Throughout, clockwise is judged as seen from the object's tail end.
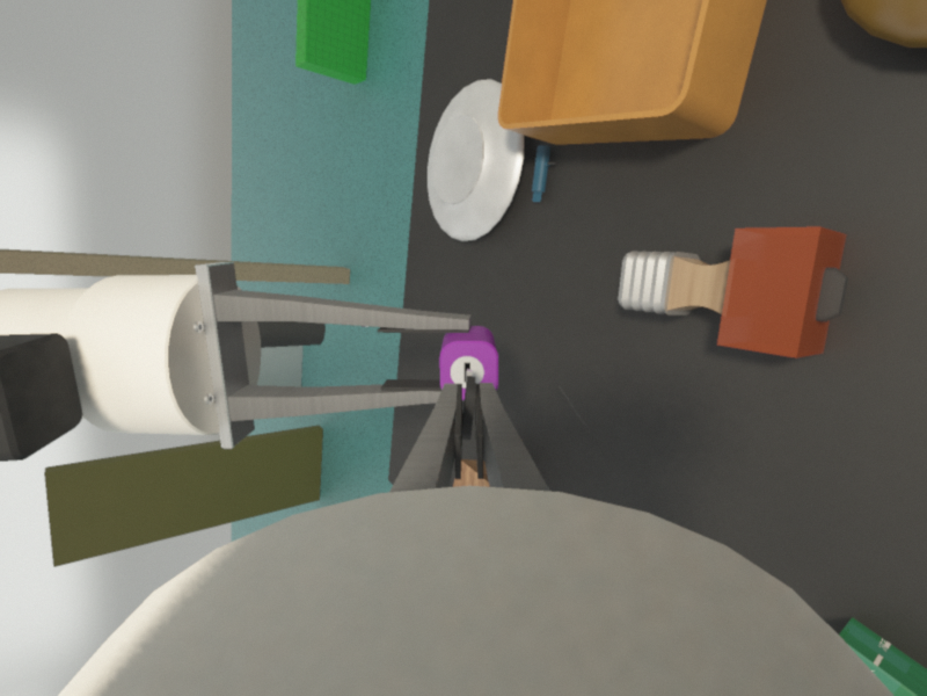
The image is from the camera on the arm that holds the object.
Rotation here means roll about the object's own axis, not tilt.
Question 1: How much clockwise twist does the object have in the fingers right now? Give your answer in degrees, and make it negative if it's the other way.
6.3

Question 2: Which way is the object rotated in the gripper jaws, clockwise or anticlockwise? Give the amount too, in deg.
Clockwise, 6.3°

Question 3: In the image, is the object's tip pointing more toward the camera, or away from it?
Away
